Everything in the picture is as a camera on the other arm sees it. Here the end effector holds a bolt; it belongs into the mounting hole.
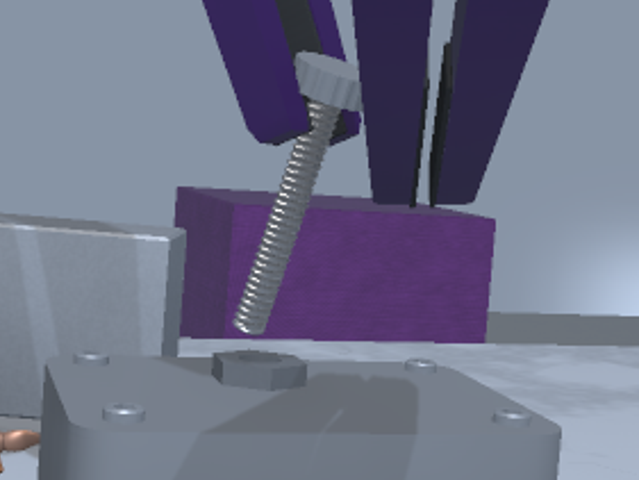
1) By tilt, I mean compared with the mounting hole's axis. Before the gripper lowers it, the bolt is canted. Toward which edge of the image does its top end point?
Right
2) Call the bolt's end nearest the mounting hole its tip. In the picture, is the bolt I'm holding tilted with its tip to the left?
Yes
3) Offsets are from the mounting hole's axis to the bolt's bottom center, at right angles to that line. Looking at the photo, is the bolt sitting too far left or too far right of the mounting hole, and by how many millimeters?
Too far left, 2 mm
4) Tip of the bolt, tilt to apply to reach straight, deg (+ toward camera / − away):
14.1°
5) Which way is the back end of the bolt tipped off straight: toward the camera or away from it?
The back end is tipped toward the camera.
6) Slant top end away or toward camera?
away
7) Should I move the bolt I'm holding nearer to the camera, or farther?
I should move it farther.
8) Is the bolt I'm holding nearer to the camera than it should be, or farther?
It's nearer than it should be.
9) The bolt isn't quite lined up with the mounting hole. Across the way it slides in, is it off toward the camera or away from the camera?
toward
